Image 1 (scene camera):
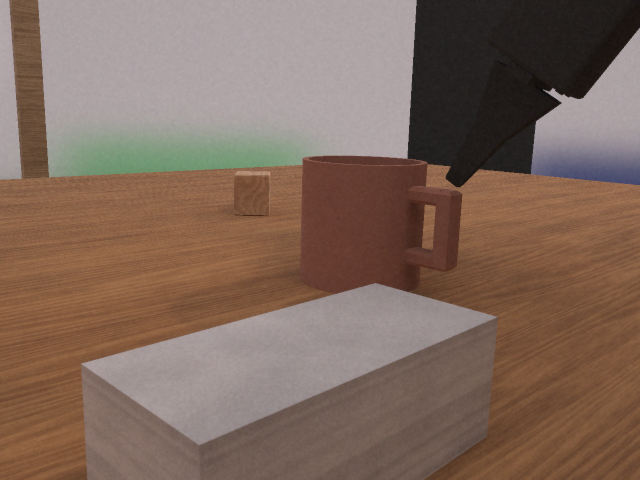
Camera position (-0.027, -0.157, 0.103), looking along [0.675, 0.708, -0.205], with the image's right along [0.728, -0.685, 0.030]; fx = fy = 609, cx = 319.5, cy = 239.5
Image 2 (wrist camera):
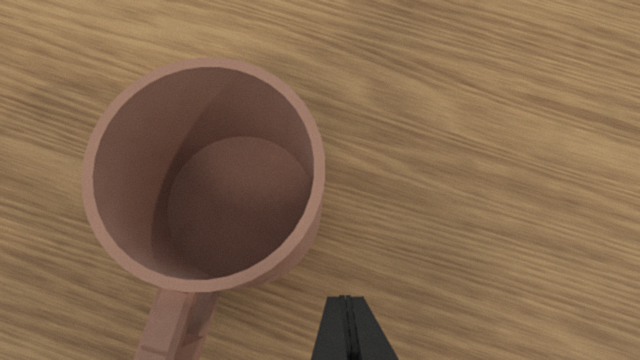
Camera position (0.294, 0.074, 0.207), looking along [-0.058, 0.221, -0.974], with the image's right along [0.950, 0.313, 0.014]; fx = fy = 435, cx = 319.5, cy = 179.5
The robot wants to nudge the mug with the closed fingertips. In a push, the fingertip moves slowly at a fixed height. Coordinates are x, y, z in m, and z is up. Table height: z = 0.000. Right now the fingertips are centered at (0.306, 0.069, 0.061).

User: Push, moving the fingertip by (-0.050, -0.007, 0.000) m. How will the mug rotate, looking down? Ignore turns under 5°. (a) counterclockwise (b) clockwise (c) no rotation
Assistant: b
